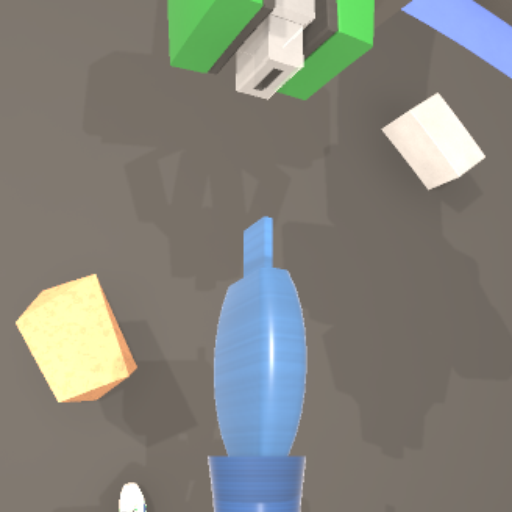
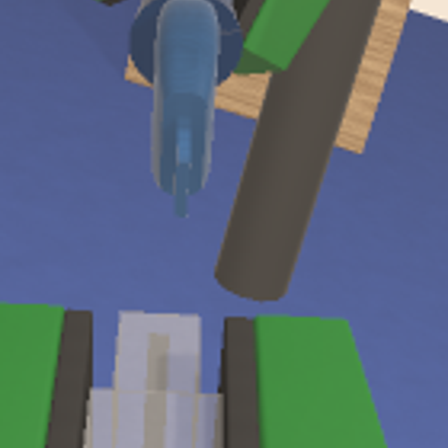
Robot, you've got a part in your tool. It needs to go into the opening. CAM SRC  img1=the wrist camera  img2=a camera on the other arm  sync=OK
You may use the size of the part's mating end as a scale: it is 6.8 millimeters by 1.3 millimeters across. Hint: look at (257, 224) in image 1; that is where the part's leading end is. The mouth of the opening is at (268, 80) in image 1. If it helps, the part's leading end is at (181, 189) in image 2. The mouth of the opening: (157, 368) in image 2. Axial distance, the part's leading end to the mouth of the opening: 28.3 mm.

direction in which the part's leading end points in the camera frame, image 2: [0.00, 0.67, -0.75]
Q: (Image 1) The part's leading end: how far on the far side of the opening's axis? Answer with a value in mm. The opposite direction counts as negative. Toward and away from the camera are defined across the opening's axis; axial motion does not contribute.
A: -1
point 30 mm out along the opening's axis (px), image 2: (167, 179)
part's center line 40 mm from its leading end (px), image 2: (186, 29)
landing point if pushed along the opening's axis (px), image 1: (259, 78)
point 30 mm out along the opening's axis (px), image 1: (266, 235)
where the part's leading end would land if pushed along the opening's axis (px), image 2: (175, 370)
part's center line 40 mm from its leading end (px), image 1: (257, 487)
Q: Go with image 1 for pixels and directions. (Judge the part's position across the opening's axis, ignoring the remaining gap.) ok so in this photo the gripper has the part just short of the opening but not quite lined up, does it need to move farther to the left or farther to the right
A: farther to the right
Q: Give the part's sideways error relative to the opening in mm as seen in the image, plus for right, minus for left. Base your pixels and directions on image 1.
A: -1 mm
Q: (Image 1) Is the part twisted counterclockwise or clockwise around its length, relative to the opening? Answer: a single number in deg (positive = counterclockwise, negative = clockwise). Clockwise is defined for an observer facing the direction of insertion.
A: 0
